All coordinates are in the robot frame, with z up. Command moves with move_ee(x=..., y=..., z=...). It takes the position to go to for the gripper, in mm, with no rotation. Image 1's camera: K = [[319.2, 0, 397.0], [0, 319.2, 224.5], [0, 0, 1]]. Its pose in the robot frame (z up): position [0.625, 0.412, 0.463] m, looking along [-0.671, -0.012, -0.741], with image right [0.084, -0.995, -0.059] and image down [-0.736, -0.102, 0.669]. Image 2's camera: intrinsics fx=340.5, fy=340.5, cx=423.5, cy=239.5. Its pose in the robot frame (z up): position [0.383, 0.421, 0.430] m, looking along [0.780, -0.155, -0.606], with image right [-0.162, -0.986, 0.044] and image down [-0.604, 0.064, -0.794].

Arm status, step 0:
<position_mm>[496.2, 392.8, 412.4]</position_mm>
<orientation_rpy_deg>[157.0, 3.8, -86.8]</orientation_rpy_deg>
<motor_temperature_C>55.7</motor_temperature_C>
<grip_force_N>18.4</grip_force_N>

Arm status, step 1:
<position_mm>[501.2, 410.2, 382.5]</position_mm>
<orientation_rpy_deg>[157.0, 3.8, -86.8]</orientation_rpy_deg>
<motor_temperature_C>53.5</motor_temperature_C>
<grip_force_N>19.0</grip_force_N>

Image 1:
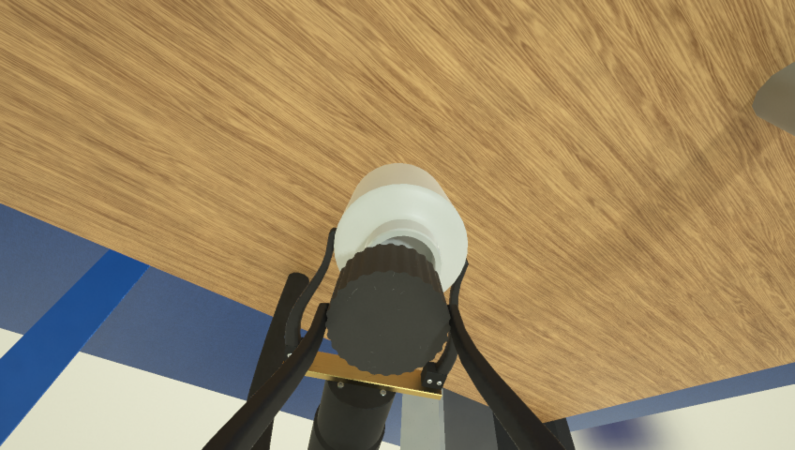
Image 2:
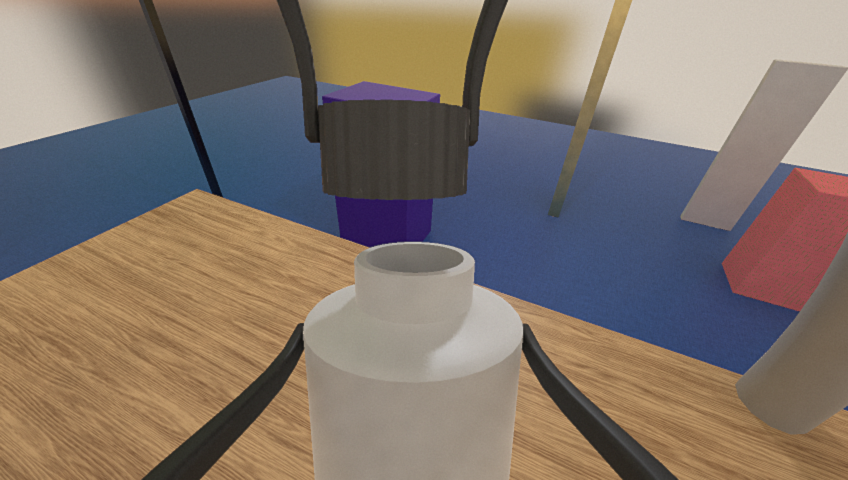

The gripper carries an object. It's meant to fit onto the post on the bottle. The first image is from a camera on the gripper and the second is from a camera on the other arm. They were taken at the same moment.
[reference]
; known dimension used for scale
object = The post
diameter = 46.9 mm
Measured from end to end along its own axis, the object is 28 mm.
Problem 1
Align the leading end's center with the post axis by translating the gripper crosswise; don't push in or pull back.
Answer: move_ee(x=502.1, y=402.8, z=381.8)
